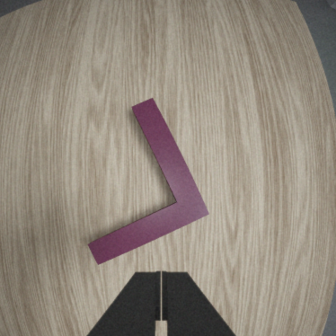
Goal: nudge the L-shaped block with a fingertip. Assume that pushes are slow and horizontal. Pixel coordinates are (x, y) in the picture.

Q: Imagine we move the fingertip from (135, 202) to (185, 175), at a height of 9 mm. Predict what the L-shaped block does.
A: It slides along with almost no turn.
